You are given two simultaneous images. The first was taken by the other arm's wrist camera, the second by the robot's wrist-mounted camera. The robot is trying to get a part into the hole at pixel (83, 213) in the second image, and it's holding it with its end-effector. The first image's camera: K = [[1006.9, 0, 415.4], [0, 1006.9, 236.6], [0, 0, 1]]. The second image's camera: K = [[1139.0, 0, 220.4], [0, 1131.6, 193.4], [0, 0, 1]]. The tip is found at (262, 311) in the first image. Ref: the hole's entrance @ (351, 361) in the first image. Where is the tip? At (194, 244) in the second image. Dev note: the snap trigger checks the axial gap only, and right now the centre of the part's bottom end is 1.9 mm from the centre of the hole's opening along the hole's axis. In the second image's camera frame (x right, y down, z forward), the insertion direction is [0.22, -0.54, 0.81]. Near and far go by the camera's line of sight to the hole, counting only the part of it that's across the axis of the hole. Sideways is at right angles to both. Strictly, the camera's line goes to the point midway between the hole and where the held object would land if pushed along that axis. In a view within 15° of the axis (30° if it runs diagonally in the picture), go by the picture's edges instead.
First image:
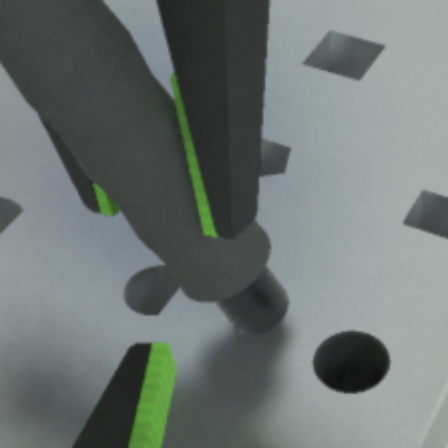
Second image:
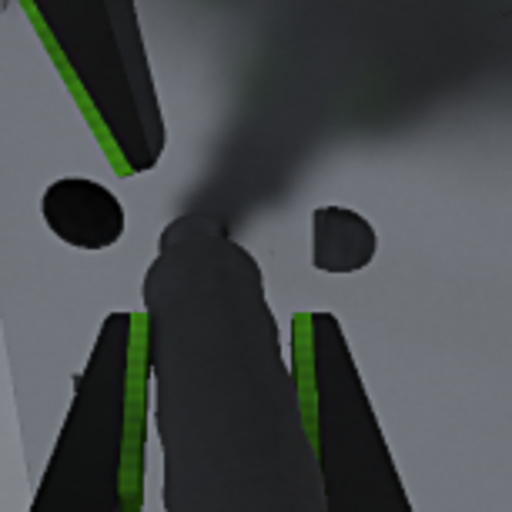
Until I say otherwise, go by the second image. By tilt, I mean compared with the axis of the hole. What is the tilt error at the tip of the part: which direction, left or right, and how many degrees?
Left, 14°

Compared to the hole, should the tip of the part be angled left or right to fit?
Right.

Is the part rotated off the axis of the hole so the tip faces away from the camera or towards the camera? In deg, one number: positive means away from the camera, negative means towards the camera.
16

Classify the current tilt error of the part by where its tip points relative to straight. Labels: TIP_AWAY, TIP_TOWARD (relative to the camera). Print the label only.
TIP_AWAY
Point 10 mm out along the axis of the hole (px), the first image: (350, 312)
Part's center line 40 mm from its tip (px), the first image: (94, 88)
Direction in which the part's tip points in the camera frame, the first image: [0.34, 0.64, 0.69]
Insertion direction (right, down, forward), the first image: [-0.03, 0.69, 0.73]
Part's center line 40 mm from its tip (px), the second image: (238, 464)
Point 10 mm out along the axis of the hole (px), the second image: (53, 264)
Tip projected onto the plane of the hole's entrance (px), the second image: (198, 235)
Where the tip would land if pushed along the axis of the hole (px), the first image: (263, 320)
